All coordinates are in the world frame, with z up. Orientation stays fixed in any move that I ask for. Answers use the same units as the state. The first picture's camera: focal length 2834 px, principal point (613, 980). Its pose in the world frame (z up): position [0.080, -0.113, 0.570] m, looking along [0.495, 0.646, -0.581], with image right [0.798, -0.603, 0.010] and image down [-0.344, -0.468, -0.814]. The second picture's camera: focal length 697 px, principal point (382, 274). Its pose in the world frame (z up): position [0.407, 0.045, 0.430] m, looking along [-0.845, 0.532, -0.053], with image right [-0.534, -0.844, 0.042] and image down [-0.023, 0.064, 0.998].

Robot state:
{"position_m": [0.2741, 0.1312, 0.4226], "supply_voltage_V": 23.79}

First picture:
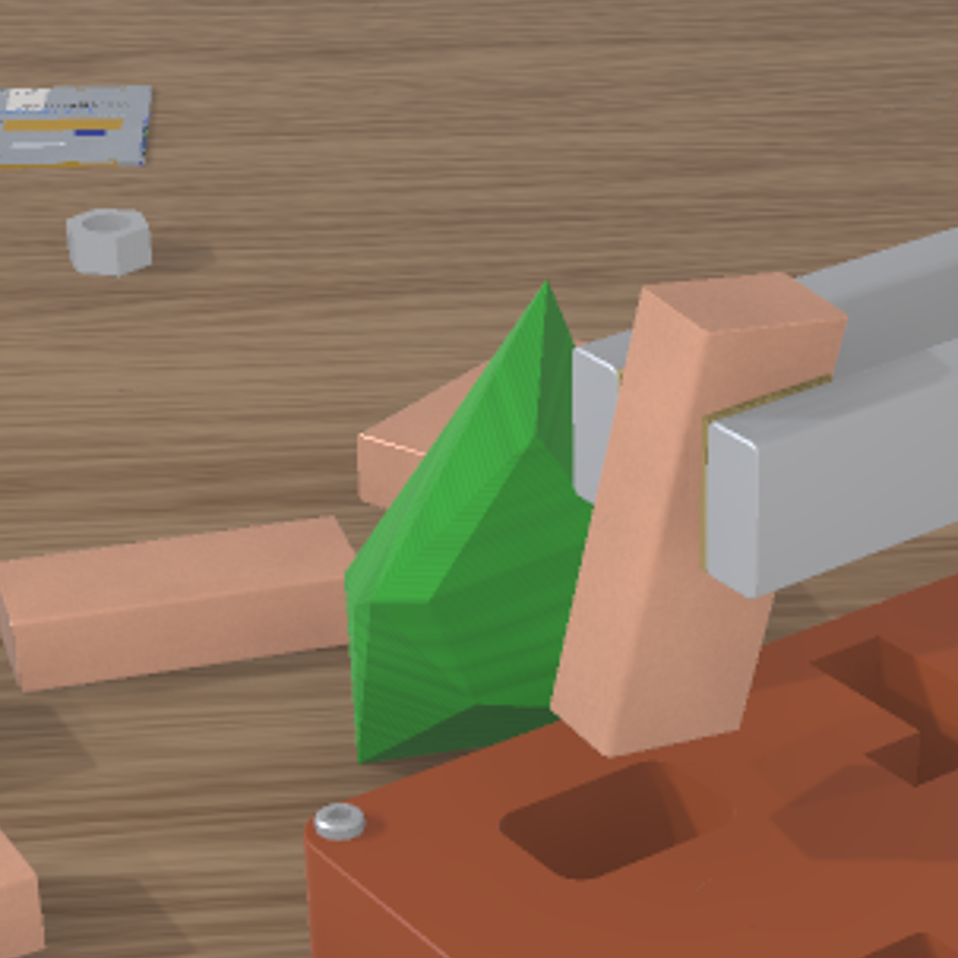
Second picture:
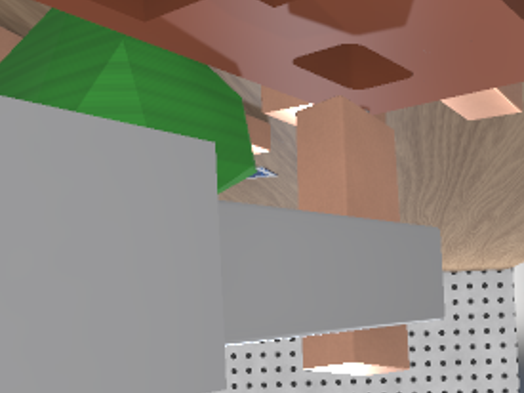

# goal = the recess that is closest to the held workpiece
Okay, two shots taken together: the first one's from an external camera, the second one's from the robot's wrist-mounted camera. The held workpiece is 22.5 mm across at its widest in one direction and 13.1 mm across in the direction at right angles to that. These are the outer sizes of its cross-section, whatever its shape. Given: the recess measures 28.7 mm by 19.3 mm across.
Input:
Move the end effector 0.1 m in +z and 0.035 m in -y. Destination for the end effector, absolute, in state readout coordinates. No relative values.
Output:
[0.2741, 0.0962, 0.5226]
